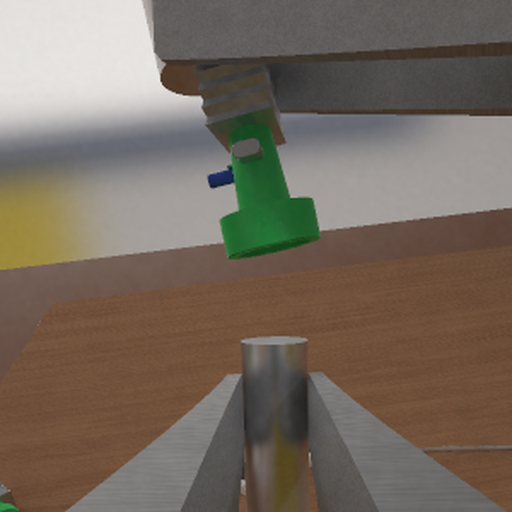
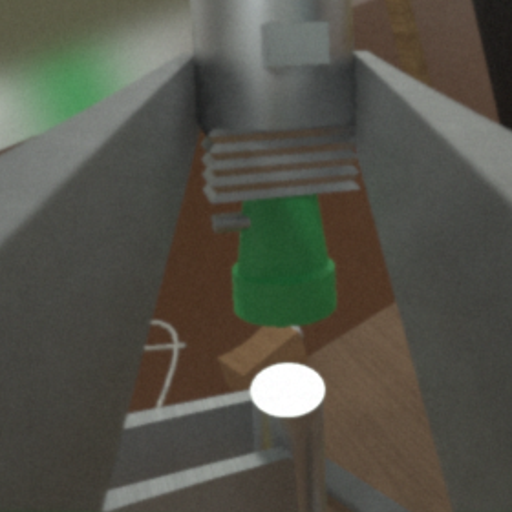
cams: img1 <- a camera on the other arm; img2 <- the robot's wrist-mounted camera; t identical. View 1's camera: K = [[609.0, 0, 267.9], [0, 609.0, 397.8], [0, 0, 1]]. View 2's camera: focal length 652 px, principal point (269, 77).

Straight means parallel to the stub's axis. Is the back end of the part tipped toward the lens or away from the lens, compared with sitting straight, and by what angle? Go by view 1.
Away from the lens, 3.6°

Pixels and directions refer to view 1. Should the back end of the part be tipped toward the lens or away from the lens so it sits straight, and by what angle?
Toward the lens, 3.6°

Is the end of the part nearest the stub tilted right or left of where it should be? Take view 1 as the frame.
right

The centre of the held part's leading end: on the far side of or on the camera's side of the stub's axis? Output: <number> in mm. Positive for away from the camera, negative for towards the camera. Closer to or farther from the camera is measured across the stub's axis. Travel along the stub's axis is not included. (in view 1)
+0.1

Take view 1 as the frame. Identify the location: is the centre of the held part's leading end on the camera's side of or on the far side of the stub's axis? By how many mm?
0.1 mm to the far side
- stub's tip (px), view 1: (274, 340)
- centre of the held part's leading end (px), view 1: (274, 248)
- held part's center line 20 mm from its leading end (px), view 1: (256, 163)
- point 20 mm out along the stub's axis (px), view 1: (272, 257)
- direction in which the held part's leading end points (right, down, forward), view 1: [0.21, 0.97, 0.15]
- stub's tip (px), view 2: (287, 388)
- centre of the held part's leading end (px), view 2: (285, 306)
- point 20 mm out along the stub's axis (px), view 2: (284, 312)
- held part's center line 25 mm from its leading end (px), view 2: (280, 195)
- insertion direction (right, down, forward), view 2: [0.04, 0.97, 0.24]
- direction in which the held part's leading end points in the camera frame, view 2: [0.05, 1.00, 0.04]
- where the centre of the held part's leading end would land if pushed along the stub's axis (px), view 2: (288, 389)
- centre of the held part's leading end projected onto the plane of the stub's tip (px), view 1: (276, 340)
